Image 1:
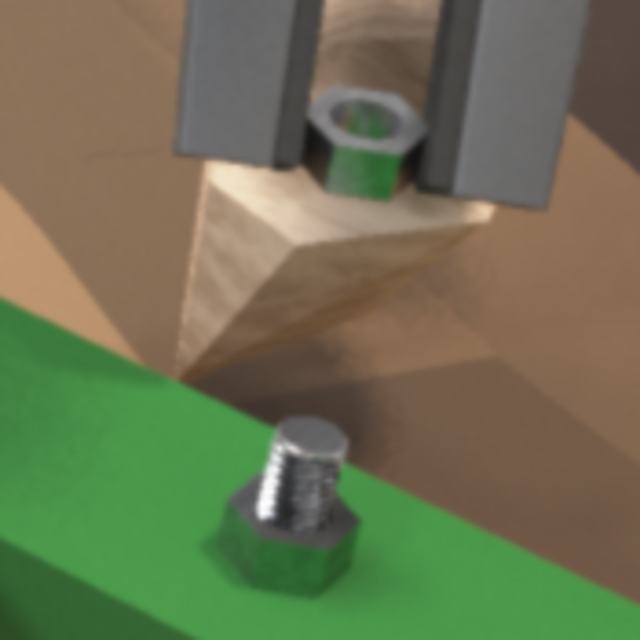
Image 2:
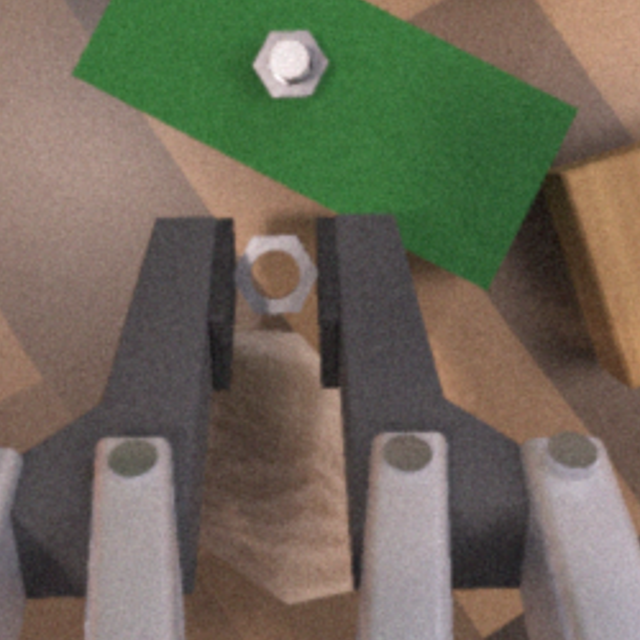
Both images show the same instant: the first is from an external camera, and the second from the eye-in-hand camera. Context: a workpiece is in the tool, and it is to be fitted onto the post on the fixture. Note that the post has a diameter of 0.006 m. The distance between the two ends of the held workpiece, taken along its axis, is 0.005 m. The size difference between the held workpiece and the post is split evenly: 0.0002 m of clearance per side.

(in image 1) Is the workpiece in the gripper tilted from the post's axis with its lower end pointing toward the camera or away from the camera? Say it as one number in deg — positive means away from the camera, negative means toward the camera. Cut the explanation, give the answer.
+2.6

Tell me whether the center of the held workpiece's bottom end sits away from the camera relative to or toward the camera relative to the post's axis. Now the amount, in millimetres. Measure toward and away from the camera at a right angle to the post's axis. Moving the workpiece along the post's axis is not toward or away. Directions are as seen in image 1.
away, 29.2 mm

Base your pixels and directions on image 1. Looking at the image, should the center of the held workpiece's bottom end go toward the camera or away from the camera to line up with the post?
toward

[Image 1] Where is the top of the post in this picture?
(312, 435)

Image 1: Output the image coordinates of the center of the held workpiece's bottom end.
(355, 169)

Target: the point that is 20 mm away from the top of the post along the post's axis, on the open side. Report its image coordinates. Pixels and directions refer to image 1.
(363, 225)

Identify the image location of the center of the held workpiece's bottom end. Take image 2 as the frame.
(276, 272)

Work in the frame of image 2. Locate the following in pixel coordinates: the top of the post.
(289, 58)

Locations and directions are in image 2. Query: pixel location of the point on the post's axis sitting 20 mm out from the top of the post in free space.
(284, 41)

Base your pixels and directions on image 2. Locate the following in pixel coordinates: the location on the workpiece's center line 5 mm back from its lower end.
(275, 274)

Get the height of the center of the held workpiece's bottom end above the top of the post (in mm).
8.5 mm

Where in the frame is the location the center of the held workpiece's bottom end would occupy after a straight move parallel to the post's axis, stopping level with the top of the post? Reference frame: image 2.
(278, 266)

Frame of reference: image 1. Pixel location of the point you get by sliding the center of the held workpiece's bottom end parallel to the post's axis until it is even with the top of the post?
(335, 253)
